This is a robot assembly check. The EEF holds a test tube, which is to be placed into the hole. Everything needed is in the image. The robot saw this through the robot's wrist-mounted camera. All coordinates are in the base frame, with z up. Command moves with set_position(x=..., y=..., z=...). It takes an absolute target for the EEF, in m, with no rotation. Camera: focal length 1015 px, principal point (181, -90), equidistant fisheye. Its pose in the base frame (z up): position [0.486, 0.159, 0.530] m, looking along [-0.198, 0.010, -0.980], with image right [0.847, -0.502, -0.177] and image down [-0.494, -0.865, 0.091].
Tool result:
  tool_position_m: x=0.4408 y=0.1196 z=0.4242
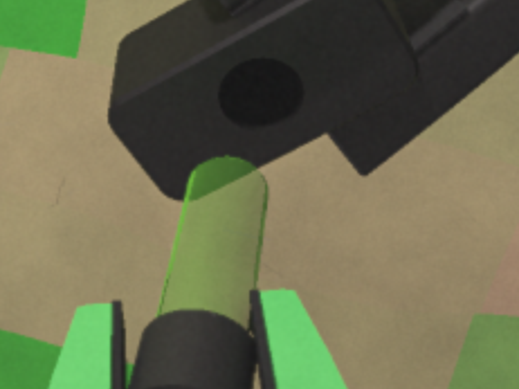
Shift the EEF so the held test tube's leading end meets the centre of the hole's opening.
set_position(x=0.4491, y=0.1271, z=0.4147)
